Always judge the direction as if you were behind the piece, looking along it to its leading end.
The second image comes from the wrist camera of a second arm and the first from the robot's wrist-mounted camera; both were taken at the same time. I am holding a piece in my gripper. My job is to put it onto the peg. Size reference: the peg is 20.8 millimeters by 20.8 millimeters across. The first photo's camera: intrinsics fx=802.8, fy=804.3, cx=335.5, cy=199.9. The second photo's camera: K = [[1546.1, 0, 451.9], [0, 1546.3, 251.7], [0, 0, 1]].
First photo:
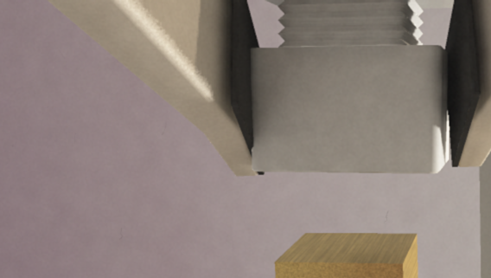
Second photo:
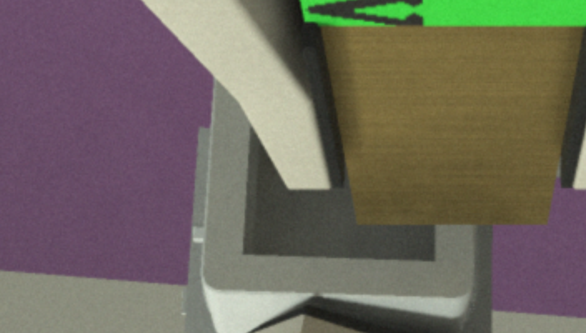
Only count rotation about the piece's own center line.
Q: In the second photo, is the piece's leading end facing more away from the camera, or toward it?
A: toward

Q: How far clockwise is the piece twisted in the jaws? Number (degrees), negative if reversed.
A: 10
